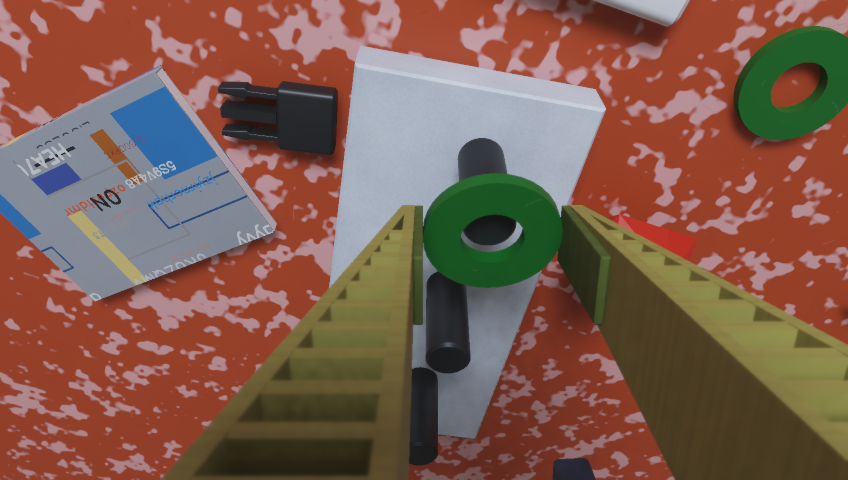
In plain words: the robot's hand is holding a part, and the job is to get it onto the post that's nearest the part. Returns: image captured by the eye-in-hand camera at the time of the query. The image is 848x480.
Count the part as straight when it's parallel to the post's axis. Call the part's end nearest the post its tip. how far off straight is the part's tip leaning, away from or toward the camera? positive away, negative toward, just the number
-5°
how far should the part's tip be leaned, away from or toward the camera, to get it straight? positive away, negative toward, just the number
+5°
